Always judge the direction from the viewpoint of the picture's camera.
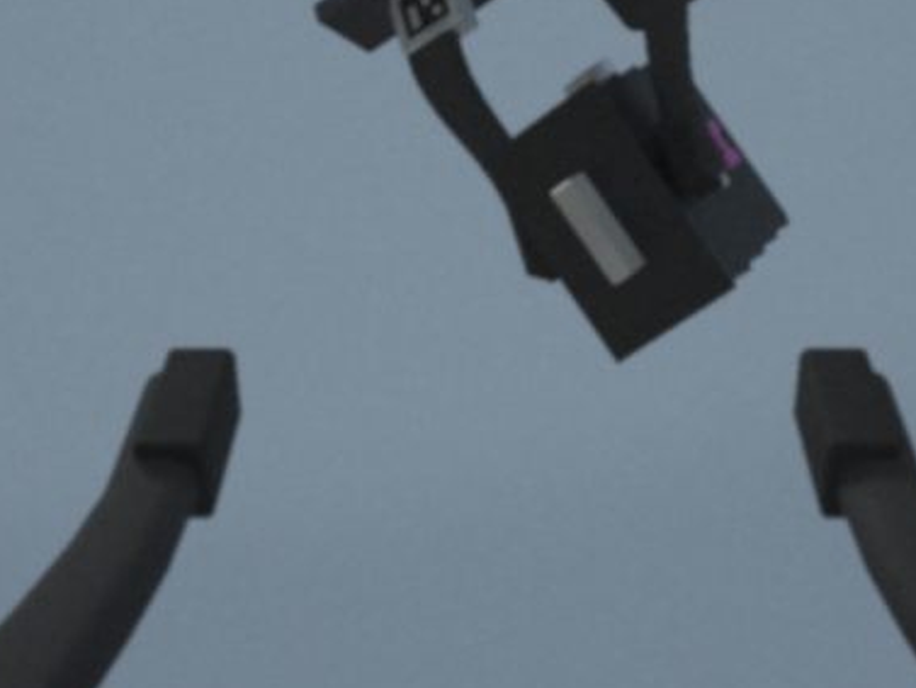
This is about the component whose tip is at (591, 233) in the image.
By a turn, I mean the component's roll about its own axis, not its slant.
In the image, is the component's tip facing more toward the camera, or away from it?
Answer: Toward
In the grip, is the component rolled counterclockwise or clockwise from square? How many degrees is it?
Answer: Counterclockwise, 4.2°
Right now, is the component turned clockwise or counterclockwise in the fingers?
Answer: Counterclockwise
